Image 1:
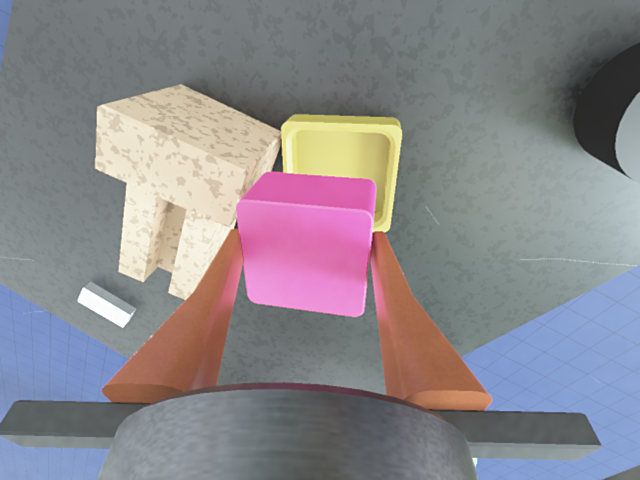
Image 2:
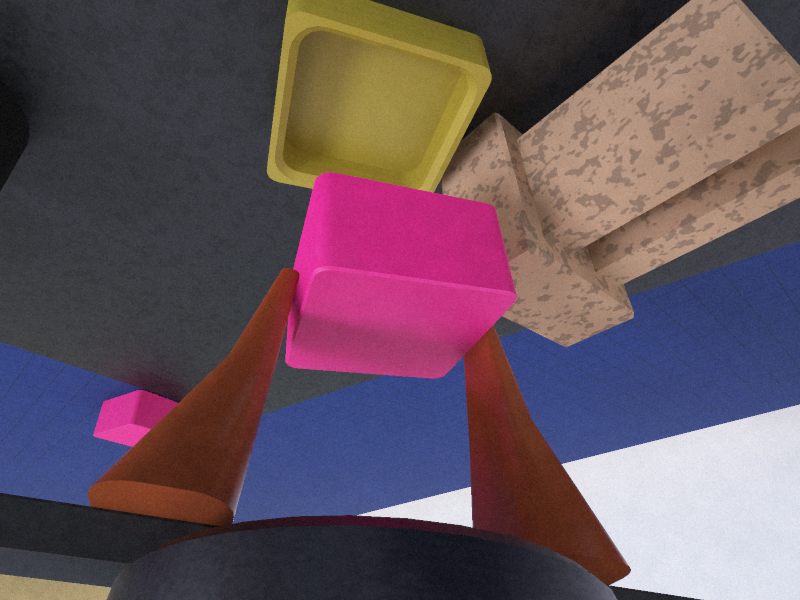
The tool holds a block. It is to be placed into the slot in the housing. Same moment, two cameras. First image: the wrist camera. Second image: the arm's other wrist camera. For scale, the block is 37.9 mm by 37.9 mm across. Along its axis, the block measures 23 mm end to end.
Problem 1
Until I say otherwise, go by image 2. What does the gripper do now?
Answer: Shift the block 3.0 mm left. Then slide it straight in.
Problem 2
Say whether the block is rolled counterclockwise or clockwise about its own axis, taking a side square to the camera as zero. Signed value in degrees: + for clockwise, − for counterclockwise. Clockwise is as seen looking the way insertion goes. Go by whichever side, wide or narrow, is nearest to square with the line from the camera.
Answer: +20
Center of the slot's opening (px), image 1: (338, 180)
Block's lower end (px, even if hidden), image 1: (317, 225)
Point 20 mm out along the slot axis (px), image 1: (332, 199)
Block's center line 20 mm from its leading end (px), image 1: (304, 258)
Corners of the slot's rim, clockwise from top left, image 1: (289, 130), (392, 134), (382, 225), (293, 219)
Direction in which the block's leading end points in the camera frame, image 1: [0.18, -0.51, 0.84]
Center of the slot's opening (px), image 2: (370, 130)
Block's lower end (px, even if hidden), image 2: (386, 247)
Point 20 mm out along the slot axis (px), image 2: (371, 181)
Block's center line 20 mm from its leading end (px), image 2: (391, 324)
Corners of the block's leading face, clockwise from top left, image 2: (319, 169), (497, 205), (431, 301), (291, 283)
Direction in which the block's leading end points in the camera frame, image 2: [-0.07, -0.84, 0.54]
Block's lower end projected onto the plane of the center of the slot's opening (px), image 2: (381, 131)
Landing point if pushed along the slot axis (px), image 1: (331, 181)
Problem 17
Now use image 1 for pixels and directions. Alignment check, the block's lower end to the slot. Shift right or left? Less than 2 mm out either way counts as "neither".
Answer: Right
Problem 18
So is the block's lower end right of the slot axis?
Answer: No
